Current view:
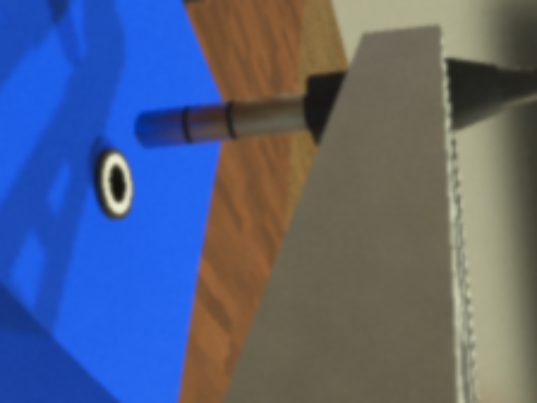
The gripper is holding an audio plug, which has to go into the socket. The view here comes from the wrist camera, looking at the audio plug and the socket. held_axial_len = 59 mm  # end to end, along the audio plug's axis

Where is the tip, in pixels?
(139, 130)
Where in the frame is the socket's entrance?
(117, 183)
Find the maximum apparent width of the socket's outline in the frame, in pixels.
41
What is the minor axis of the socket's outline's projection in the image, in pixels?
18
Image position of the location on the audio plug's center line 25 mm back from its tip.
(282, 114)
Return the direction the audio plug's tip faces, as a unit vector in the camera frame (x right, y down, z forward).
[-0.99, 0.12, 0.10]
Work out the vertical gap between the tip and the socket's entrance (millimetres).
6.4
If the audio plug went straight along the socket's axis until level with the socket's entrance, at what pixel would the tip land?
(106, 134)
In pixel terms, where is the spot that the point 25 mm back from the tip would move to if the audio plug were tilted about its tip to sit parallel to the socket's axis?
(283, 114)
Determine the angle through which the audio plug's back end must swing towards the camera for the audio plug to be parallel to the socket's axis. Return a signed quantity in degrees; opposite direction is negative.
-0.1
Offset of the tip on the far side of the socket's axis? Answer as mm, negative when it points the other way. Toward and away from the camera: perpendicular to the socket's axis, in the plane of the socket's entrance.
-2.3
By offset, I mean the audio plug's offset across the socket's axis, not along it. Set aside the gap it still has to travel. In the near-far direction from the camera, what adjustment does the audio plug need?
Move it farther from the camera.
